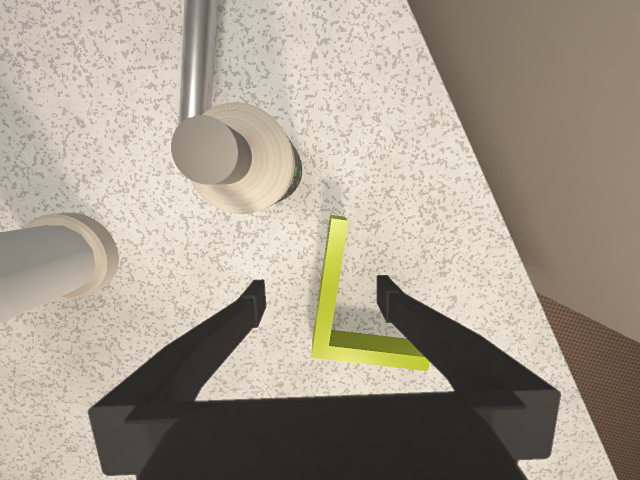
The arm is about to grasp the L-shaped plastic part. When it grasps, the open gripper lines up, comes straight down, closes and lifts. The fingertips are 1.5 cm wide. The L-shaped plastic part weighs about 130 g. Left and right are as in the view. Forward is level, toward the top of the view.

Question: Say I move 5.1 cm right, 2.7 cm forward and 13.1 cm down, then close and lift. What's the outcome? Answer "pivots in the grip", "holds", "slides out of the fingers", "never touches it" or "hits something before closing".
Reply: hits something before closing

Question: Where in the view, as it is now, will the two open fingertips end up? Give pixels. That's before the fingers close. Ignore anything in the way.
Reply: (338, 218) and (400, 216)

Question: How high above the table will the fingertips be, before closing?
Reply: 1.2 cm

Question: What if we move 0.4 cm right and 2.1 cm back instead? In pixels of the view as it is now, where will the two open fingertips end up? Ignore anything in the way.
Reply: (273, 326) and (380, 322)

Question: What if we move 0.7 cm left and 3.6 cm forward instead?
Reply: (250, 232) and (366, 228)

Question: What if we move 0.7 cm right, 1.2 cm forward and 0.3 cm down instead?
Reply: (277, 271) and (387, 267)

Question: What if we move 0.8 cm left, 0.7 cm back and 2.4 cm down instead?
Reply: (260, 289) and (355, 286)

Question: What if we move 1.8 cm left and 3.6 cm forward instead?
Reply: (229, 231) and (345, 227)

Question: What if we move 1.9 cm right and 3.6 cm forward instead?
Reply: (297, 231) and (413, 227)

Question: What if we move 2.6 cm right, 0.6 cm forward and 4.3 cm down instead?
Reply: (312, 261) and (400, 258)

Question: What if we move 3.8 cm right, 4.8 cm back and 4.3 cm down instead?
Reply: (327, 329) and (410, 326)
